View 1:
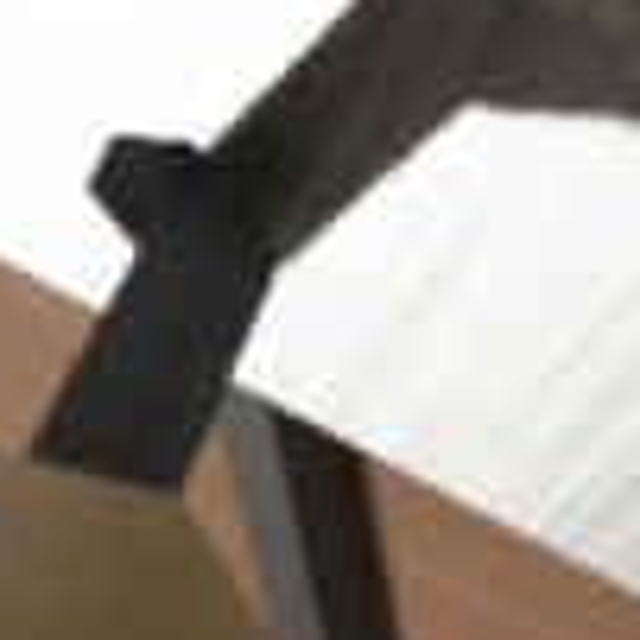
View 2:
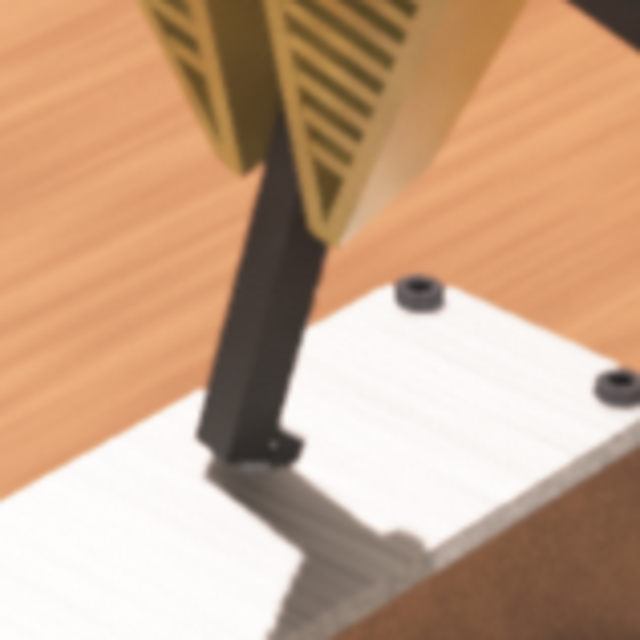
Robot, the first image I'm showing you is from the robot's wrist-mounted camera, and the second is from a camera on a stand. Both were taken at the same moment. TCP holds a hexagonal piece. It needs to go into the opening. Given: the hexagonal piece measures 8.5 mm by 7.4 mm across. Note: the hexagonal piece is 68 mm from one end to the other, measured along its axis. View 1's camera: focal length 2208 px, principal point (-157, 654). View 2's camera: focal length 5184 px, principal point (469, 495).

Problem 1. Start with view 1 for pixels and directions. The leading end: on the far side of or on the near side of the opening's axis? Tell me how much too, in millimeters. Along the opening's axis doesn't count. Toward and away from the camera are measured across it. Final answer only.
0.1 mm to the far side

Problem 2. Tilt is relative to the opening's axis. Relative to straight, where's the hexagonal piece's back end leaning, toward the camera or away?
It's leaning toward the camera.

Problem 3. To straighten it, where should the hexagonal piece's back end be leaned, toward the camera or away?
It should be leaned away from the camera.
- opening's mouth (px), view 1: (162, 195)
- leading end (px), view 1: (208, 255)
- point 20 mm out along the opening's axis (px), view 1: (30, 445)
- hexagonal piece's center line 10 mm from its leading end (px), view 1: (162, 349)
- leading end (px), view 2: (235, 439)
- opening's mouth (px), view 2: (261, 445)
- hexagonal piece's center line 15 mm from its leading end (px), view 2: (267, 318)
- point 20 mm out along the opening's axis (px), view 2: (266, 261)
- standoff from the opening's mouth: 2.4 mm
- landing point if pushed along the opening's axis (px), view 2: (234, 461)
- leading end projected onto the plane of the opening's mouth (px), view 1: (222, 227)
